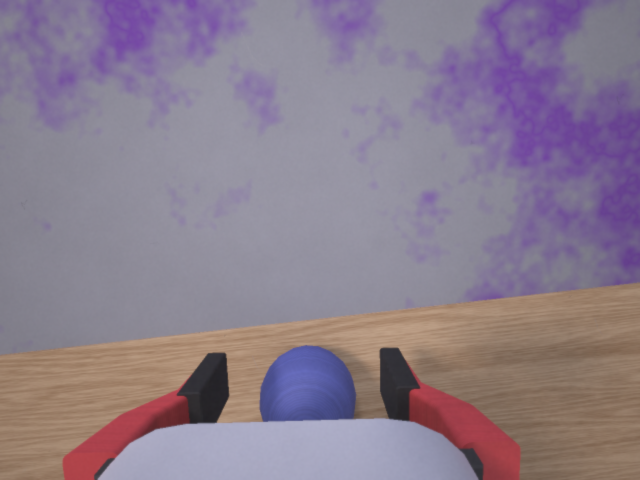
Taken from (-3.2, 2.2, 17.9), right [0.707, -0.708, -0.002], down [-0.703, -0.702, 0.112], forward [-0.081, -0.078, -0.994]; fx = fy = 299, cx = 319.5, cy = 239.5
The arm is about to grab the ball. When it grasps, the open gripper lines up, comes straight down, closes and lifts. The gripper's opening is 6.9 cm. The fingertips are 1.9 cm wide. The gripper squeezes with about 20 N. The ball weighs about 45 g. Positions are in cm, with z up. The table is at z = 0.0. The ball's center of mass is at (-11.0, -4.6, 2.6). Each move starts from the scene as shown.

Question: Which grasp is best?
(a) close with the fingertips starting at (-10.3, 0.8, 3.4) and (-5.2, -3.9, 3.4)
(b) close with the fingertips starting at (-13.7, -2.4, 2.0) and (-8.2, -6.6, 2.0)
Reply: (b)

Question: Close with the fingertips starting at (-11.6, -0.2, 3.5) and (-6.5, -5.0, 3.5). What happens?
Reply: It slips out as the fingers close.

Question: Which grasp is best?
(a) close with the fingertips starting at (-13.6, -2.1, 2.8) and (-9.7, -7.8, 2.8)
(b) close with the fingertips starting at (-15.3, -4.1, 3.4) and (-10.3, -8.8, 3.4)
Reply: (a)

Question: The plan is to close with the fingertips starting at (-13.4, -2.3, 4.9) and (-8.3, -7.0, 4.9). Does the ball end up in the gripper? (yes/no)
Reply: no
